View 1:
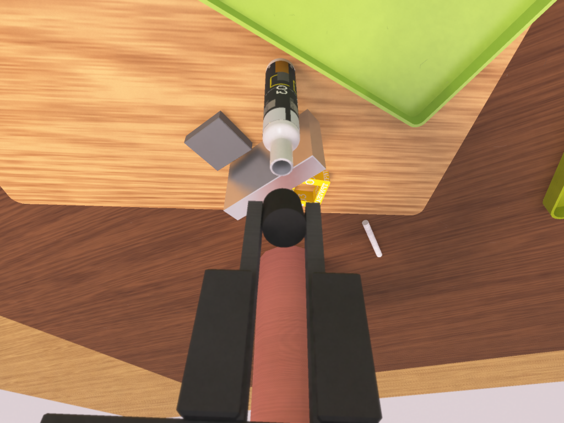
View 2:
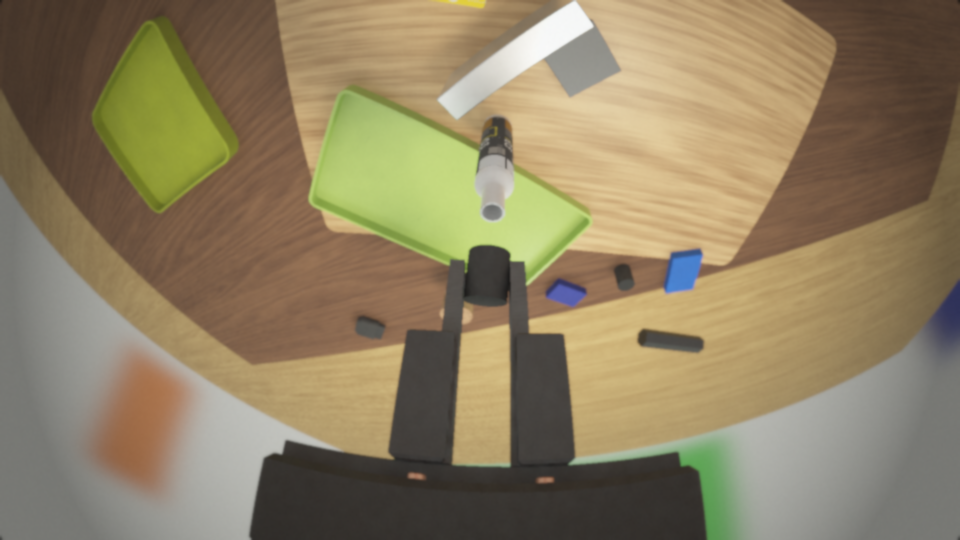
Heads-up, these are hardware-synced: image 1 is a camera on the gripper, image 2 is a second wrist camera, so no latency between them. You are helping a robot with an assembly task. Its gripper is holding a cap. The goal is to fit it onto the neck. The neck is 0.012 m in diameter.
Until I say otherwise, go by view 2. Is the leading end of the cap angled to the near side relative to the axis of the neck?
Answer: Yes
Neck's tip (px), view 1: (281, 167)
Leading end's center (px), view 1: (282, 206)
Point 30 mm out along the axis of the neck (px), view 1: (282, 212)
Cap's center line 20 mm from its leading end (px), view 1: (284, 227)
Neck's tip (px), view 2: (492, 212)
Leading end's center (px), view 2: (489, 252)
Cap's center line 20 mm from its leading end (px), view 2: (485, 298)
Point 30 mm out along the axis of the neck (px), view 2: (489, 257)
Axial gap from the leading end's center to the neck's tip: 26.6 mm
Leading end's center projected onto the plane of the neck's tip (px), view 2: (492, 213)
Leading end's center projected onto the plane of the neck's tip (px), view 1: (281, 167)
